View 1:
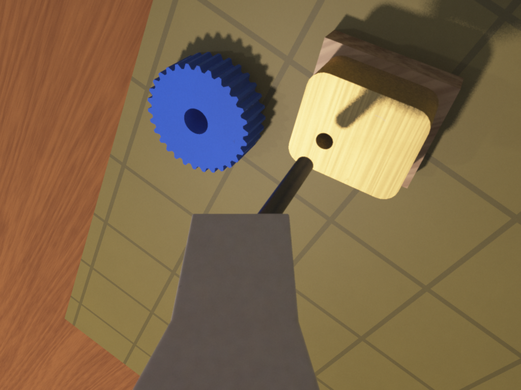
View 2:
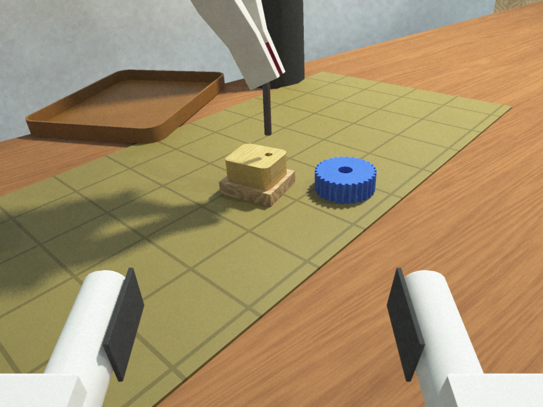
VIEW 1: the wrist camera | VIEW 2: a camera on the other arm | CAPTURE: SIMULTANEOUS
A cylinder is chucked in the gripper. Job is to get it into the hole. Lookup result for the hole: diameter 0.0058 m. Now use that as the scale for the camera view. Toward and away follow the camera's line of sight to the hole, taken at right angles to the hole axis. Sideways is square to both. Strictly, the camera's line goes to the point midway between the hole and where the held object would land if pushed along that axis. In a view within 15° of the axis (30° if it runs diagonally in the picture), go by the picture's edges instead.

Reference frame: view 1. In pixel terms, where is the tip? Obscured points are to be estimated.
(305, 163)
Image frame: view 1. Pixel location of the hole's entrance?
(324, 141)
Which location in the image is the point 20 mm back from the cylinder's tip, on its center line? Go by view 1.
(278, 201)
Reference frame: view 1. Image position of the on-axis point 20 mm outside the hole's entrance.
(302, 170)
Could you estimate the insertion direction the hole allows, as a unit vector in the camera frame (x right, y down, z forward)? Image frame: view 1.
[0.42, -0.51, 0.75]
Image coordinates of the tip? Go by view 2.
(268, 134)
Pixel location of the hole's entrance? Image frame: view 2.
(268, 154)
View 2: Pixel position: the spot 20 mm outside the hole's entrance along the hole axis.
(267, 129)
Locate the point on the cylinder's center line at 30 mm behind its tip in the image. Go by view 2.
(266, 93)
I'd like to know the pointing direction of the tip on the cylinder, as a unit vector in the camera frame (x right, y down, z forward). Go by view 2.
[0.03, 0.87, 0.49]
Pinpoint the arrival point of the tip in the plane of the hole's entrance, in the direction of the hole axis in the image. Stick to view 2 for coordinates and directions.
(269, 154)
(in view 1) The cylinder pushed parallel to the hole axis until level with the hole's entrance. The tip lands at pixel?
(322, 140)
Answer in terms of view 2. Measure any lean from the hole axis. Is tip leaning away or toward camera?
toward
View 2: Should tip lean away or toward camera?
away
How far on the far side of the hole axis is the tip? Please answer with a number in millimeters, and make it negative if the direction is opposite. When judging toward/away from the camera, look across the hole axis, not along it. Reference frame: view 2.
0
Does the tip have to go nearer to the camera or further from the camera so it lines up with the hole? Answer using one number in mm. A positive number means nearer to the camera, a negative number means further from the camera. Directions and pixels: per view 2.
0
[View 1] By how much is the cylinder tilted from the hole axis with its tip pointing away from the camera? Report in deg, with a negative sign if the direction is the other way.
-3
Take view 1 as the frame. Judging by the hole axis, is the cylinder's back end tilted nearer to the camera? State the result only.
No
